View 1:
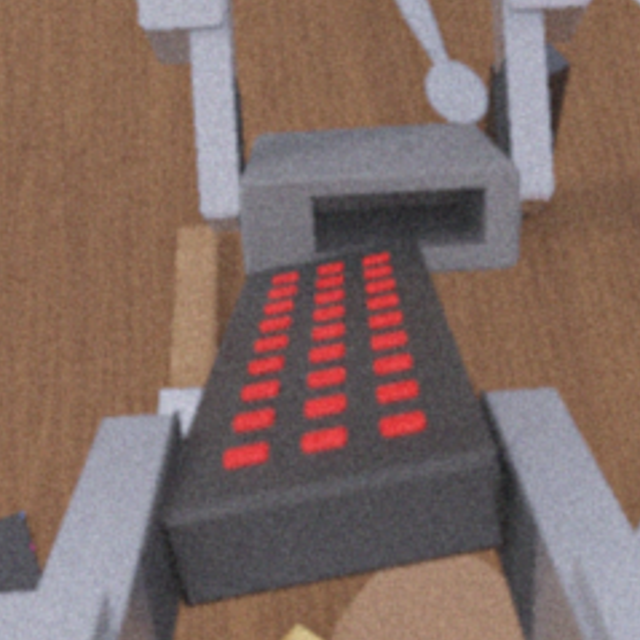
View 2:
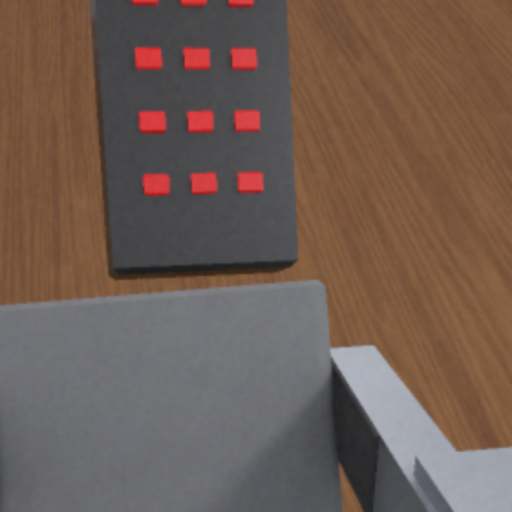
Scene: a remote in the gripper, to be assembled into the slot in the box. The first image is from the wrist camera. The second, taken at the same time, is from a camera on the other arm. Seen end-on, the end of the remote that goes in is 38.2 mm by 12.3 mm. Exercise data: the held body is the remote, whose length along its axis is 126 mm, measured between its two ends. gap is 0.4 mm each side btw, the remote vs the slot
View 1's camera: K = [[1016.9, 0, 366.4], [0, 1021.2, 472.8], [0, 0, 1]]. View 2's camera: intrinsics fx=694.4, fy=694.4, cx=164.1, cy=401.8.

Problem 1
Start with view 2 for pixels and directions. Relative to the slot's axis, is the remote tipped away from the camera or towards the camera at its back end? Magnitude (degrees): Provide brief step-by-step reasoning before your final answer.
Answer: Tip at [201, 273]
50 mm back along its center line: [187, 26]
If it were straight, that would be at [182, 33]
The difference has a component of 7.0 px towards the camera
At about 2.49 px/mm, that's 7.0 / 2.49 = 2.8 mm
Its back end leans asin(2.8 / 50) = 3° that way, so its tip points away from the camera
Final answer: 3° towards

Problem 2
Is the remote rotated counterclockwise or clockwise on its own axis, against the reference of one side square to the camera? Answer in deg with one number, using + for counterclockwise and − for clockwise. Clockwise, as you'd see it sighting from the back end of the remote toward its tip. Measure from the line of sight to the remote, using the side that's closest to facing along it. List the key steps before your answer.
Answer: Across its tip, its midline runs from [117, 277] to [283, 270]
Square to the camera, that would run from [117, 279] to [287, 267]
So it's rolled about 13° counterclockwise
Final answer: 13

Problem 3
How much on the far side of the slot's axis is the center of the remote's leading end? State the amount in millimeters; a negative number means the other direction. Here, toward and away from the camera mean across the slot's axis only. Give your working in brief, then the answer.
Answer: View 2: tip at [201, 273], slot at [131, 301]
View 1: tip at [337, 281], slot at [399, 220]
Let g be the gap along the axis, d the offset away from view 2's camera, and s the offset to the right in view 2
s ≈ 14.5 mm
In view 2 it looks 4.6 mm out along the axis: 0.99 g - 0.13 d + 0.01 s = 4.6
In view 1 it looks 7.9 mm out along the axis: 0.23 g + 0.93 d - 0.3 s = 7.9
Solving: g = 6.0 mm, d = 11.7 mm
Final answer: 11.7

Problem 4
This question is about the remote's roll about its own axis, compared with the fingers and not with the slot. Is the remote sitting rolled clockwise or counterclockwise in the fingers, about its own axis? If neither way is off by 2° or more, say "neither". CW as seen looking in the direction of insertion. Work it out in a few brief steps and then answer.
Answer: Across its tip, its midline runs from [117, 277] to [283, 270]
Square in the fingers, that would run from [116, 279] to [286, 268]
So it's rolled about 9° counterclockwise
Final answer: Counterclockwise

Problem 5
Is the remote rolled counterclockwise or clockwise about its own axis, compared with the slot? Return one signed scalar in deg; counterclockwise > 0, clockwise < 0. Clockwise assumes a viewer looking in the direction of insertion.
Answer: 9

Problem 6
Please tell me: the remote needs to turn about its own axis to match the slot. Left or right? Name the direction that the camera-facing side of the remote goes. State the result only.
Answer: Left

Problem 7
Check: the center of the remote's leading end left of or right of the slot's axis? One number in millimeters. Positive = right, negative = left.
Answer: 14.5

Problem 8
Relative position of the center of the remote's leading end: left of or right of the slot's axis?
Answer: Right

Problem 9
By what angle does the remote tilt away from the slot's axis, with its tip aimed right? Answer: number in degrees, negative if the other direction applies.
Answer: -1
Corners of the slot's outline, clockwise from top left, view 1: [311, 196], [485, 186], [485, 244], [315, 254]
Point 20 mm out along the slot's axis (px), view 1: [406, 242]
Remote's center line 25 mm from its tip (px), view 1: [337, 309]
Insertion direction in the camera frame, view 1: [-0.05, -0.44, 0.89]
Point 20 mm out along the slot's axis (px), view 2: [122, 197]
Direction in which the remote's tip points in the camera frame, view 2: [0.06, 1.00, 0.08]
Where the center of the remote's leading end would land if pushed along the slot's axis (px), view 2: [203, 302]
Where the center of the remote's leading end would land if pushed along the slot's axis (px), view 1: [337, 274]

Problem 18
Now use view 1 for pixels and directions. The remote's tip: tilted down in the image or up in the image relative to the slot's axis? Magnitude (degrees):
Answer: 3° down
